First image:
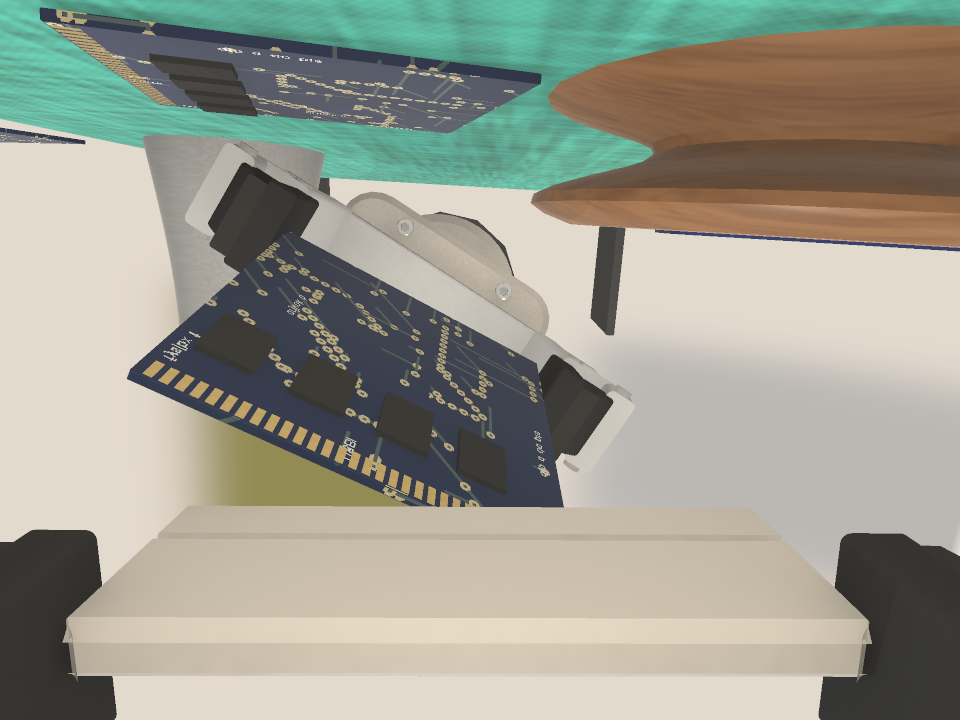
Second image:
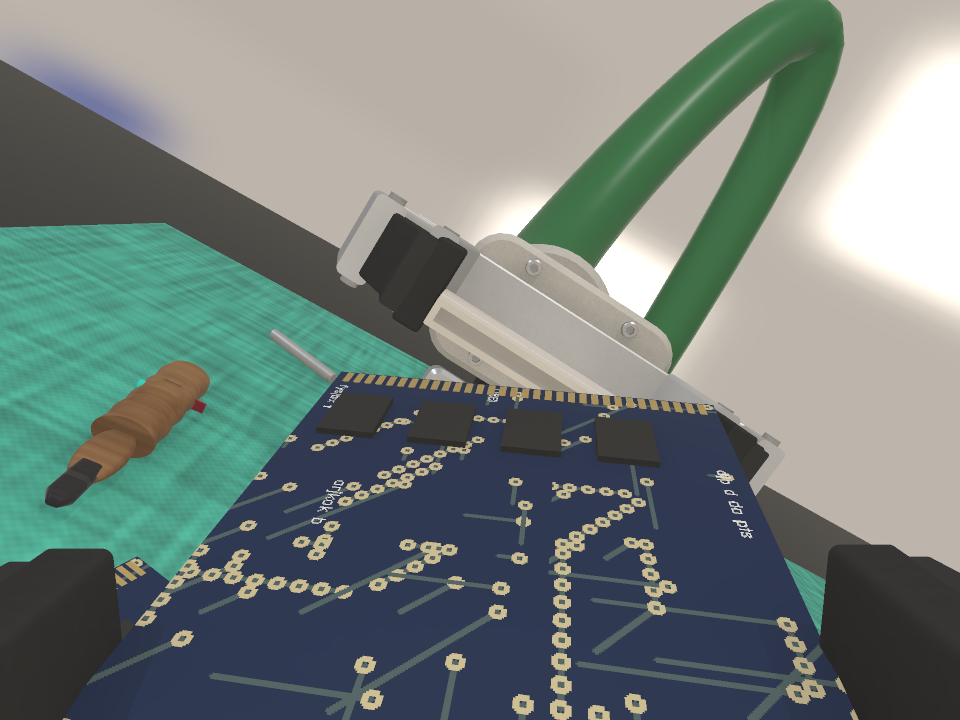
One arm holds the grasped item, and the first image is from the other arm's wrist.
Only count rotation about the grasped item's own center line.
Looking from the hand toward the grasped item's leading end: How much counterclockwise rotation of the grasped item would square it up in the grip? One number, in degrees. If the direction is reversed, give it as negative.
2
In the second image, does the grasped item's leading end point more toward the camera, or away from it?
Away
